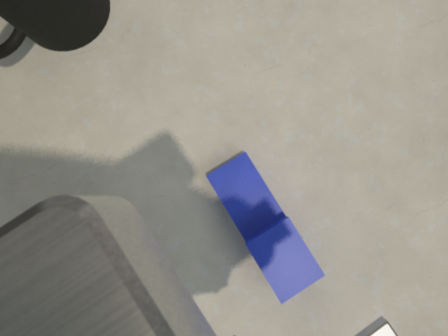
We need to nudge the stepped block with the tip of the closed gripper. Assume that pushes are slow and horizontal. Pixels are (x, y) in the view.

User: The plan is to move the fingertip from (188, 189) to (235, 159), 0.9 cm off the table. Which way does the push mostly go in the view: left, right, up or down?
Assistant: right

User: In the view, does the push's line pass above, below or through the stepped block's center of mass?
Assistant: Above it

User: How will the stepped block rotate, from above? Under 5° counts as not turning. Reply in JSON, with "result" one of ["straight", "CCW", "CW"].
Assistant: {"result": "CW"}
